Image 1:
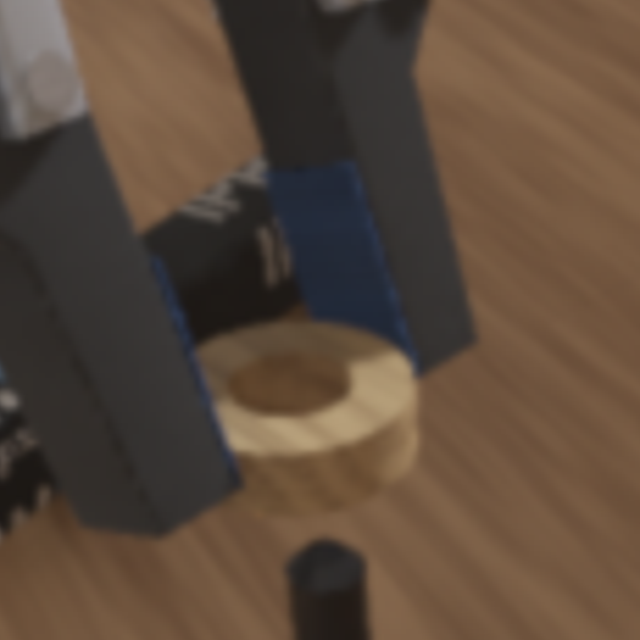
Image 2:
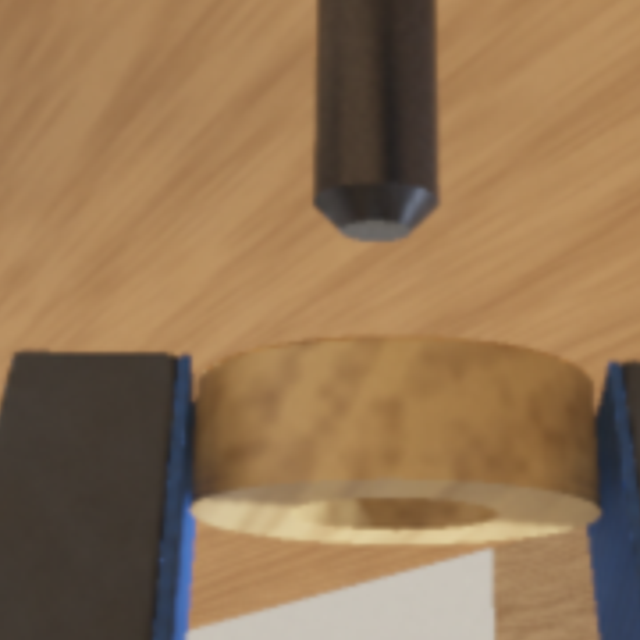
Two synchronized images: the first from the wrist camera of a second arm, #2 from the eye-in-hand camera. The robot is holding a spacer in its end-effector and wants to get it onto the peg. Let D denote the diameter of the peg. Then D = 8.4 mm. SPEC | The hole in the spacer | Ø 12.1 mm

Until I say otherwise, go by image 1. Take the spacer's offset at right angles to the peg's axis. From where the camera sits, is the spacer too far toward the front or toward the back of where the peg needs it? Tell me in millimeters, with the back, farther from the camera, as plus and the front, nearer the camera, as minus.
+3 mm
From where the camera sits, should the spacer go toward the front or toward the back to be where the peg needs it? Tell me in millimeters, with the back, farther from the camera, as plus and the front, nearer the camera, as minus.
-3 mm
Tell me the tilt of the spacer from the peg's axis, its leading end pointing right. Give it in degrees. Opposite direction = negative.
0
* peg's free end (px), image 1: (324, 551)
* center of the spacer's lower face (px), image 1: (296, 449)
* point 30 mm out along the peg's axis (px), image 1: (298, 287)
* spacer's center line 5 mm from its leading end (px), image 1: (292, 406)
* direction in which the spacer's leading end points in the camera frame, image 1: [-0.02, 0.76, 0.65]
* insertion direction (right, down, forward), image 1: [-0.02, 0.76, 0.65]
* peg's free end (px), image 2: (376, 231)
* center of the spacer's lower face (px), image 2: (394, 383)
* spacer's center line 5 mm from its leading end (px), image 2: (395, 470)
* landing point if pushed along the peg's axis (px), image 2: (394, 214)
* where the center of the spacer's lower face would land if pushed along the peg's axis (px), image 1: (305, 533)
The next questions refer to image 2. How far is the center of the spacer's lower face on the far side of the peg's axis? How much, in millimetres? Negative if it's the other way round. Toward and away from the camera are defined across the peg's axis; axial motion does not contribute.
-4
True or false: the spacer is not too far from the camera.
True
